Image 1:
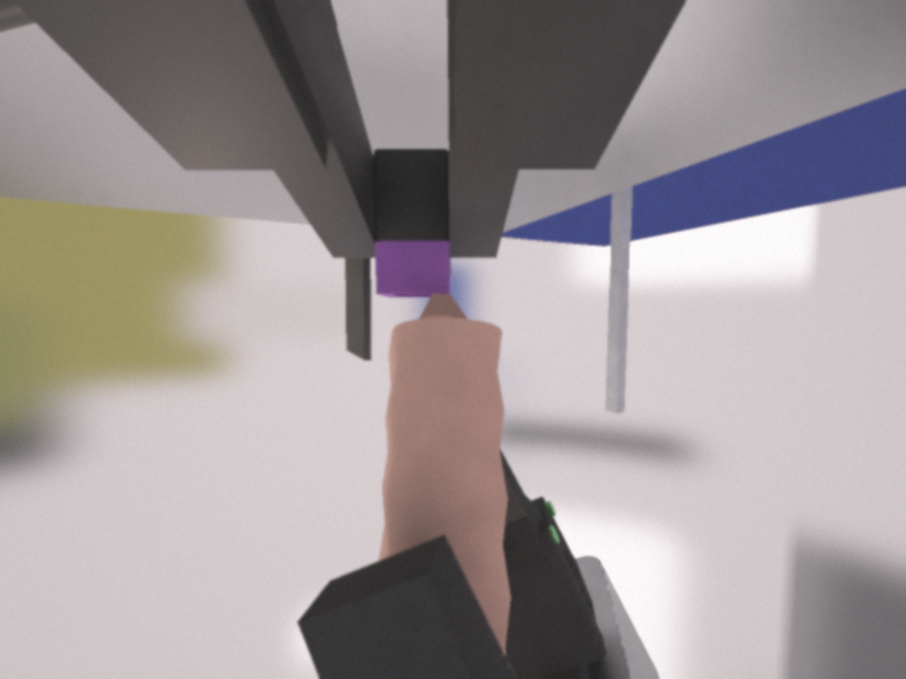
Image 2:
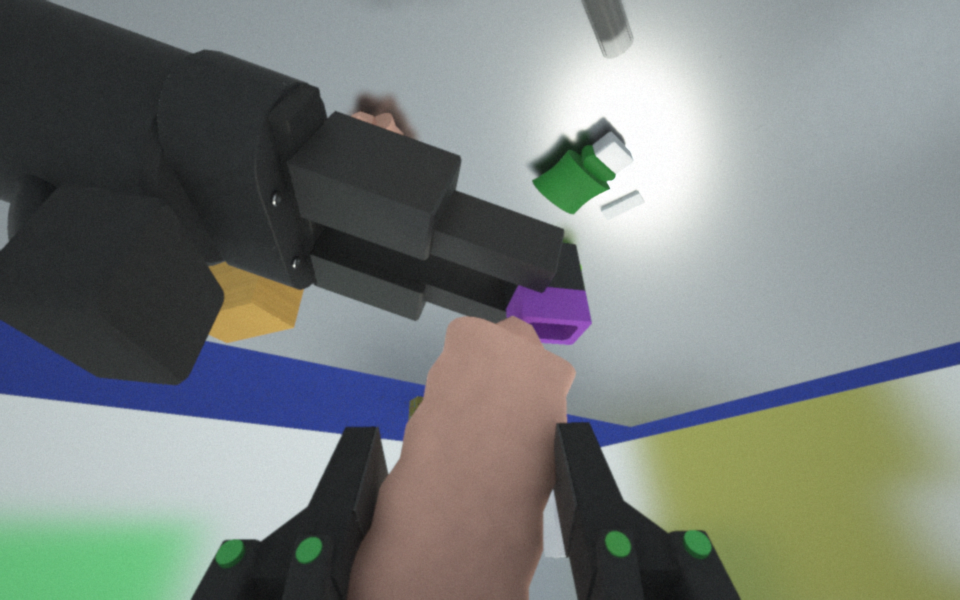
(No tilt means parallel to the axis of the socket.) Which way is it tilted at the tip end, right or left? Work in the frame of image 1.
right

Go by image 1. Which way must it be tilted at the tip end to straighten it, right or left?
left

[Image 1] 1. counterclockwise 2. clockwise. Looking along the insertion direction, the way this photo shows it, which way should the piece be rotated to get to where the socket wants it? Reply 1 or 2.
1

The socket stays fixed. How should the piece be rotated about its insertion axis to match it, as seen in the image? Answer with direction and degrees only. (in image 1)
counterclockwise 11 degrees

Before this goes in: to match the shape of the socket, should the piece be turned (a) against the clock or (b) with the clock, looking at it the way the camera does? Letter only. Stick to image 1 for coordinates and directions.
a

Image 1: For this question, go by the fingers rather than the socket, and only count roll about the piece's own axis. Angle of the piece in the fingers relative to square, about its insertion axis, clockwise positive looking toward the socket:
+24°

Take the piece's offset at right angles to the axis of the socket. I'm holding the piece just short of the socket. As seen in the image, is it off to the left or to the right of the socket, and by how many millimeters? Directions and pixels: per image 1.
To the right, 6.0 mm

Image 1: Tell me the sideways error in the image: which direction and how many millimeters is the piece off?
Right, 6.0 mm

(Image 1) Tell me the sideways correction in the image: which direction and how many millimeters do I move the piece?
Left, 6.0 mm

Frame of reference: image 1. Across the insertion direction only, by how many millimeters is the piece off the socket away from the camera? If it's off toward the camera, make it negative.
-13.6 mm

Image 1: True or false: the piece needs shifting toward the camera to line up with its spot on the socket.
False

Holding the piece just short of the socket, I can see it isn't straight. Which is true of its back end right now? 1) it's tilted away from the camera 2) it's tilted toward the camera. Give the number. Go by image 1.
2

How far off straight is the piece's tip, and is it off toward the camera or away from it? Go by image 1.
19°, away from the camera

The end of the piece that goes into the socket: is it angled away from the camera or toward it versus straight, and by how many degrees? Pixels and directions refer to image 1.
Away from the camera, 19°
